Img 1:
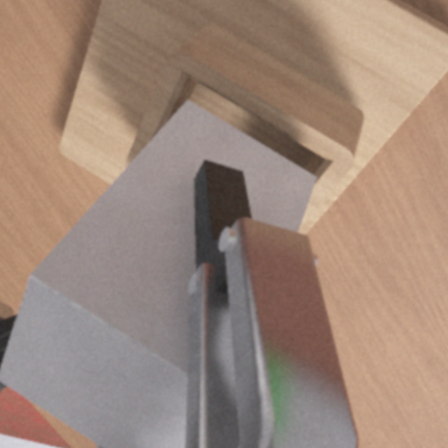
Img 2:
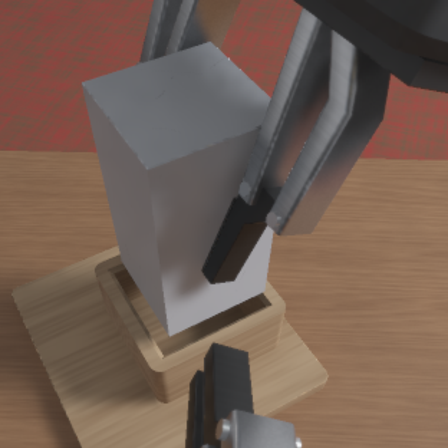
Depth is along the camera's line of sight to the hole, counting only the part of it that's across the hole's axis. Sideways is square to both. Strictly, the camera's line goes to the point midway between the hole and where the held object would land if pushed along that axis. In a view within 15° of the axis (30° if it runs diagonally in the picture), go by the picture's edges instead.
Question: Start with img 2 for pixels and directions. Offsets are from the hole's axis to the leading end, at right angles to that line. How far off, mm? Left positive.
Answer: -2.0 mm
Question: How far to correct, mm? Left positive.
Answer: 2.0 mm
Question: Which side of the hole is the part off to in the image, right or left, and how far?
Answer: Right, 2.0 mm
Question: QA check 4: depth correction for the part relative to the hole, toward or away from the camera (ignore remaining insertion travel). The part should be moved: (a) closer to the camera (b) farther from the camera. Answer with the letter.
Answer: a
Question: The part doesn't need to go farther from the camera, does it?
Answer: No, it doesn't.
